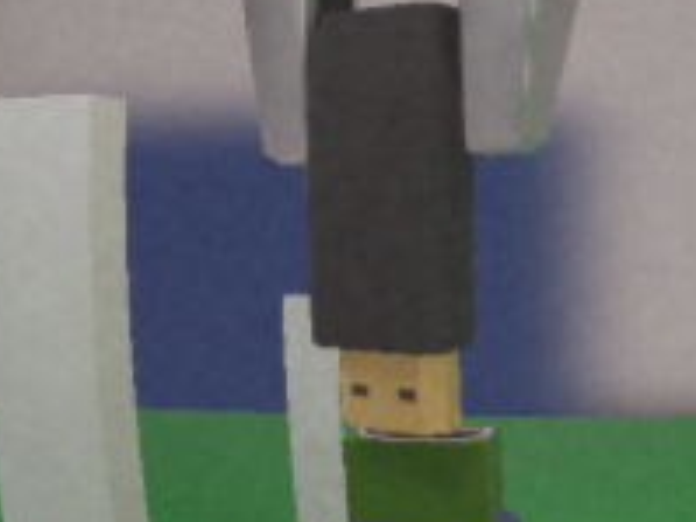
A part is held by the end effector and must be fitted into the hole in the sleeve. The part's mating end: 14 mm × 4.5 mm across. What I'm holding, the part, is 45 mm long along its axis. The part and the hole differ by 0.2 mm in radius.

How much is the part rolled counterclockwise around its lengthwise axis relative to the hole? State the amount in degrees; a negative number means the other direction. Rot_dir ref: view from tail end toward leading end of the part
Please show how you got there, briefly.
Across its leading end, its midline runs from (346, 420) to (451, 433)
Matched to the hole, that would run from (338, 424) to (457, 429)
So it's rolled about 15° clockwise
Answer: -15

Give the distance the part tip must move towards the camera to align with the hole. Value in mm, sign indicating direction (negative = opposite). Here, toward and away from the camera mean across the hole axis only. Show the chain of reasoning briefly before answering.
Leading end at (396, 427), hole at (421, 433)
Gap along the axis ≈ 2.5 mm
Pushed straight in, it lands at (398, 449)
Its miss has a component of 14.6 px towards the camera
Scale that way ≈ 2.17 px/mm
Offset = 14.6 / 2.17 = 6.7 mm
Answer: -6.7

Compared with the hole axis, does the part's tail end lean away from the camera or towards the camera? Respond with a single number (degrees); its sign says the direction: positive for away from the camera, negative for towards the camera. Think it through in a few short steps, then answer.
If it were straight, the part would be seen about 77° from end-on
It's seen about 76° from end-on
Its tail end leans 77 - 76 = 1° towards the camera, so its leading end points away from the camera
Answer: -1
